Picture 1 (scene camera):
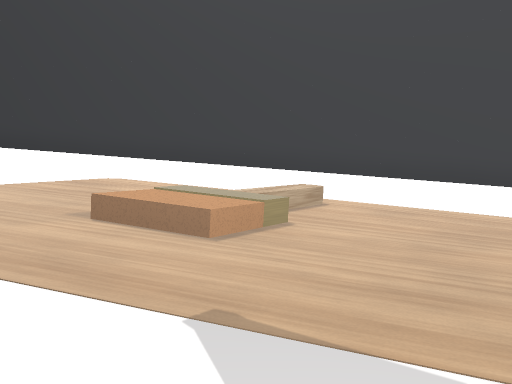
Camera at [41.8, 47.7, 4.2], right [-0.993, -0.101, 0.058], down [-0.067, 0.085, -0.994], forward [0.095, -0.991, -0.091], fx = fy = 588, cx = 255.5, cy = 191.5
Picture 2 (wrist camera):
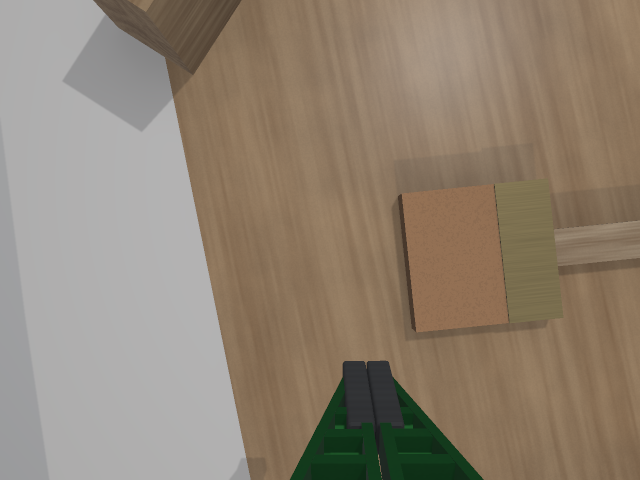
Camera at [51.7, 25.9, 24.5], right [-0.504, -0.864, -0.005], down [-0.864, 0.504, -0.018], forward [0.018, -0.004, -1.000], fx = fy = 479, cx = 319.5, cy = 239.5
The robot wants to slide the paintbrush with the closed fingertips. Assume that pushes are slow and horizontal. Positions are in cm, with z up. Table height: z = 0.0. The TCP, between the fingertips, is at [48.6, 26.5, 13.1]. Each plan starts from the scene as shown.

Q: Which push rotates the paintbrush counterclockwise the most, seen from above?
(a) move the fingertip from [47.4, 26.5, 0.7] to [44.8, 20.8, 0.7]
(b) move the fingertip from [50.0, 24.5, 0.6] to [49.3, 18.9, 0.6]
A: (a)

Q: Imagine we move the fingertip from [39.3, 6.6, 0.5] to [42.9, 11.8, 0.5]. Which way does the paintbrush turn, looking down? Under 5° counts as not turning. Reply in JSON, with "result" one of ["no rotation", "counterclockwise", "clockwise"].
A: {"result": "no rotation"}

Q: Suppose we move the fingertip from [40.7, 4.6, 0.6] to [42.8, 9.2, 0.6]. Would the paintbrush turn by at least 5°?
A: No.

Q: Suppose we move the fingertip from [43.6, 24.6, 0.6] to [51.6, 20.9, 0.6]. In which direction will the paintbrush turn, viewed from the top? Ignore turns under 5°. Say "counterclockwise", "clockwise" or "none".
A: clockwise

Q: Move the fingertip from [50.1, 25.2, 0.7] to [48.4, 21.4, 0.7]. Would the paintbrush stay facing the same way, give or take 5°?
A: Yes

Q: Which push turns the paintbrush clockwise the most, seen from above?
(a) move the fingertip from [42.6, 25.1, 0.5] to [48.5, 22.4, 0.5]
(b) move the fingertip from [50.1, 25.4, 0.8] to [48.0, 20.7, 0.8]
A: (a)

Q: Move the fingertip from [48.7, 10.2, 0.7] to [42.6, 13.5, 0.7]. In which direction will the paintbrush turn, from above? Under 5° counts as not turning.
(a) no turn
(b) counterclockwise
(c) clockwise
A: c

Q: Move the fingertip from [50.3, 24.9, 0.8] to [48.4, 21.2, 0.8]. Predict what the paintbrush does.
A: It slides along with almost no turn.
